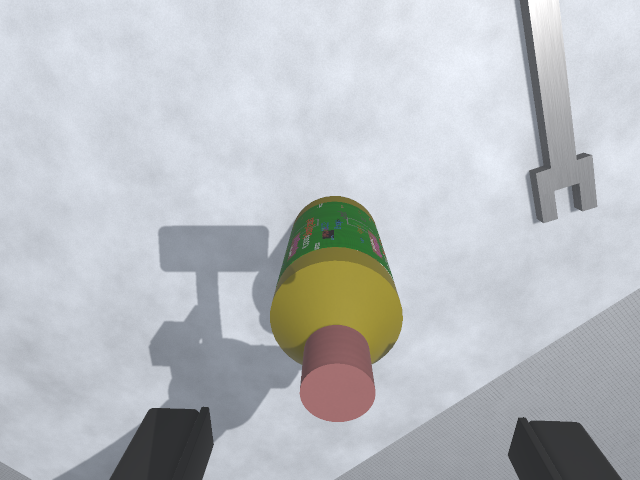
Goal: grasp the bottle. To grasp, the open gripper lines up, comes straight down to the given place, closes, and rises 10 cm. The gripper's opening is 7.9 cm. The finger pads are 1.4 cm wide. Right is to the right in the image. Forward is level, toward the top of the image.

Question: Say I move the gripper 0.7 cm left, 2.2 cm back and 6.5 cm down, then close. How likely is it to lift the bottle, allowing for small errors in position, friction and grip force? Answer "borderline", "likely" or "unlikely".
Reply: likely

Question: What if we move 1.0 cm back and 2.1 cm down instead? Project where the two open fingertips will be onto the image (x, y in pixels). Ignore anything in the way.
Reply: (234, 394) and (477, 402)

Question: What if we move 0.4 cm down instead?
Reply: (216, 413) and (505, 423)

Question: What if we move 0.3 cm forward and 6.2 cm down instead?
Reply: (254, 297) and (446, 302)

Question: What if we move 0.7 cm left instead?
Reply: (185, 424) and (484, 434)
